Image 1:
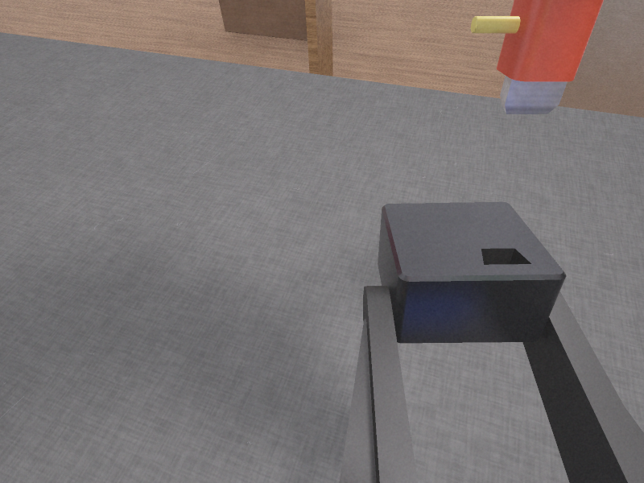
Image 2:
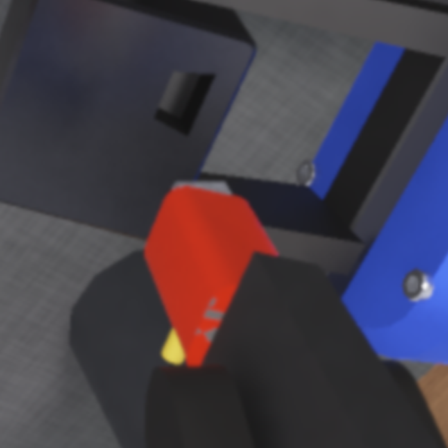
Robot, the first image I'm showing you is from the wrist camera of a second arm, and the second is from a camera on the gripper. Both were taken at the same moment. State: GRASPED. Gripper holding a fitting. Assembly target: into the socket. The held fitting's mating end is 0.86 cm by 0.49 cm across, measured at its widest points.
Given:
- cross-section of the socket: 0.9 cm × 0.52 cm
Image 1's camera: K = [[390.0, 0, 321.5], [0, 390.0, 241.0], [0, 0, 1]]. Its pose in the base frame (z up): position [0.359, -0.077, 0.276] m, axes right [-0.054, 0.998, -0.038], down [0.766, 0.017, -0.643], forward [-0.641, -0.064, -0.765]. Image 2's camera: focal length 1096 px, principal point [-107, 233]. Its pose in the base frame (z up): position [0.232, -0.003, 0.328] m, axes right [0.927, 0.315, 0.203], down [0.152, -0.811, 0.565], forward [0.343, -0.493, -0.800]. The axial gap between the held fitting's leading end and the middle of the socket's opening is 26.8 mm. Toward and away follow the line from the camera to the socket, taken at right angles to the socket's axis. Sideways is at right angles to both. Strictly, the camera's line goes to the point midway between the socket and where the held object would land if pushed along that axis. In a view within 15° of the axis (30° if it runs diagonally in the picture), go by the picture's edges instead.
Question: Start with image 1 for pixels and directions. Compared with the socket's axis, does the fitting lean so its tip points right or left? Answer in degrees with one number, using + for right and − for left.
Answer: -3
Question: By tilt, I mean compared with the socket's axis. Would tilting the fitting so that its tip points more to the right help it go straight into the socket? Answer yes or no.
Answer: yes
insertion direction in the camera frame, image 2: [0.05, -0.50, 0.86]
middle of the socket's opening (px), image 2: [182, 100]
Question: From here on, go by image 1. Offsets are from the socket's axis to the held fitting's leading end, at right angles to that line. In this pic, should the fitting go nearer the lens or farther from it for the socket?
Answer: Nearer
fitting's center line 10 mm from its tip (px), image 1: [542, 43]
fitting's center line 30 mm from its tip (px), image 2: [268, 377]
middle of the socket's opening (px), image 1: [502, 256]
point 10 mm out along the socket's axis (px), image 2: [197, 134]
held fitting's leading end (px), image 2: [183, 205]
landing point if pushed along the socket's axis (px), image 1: [486, 244]
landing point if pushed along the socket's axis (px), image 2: [146, 103]
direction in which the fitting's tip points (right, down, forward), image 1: [-0.01, 0.80, 0.60]
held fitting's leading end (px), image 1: [521, 110]
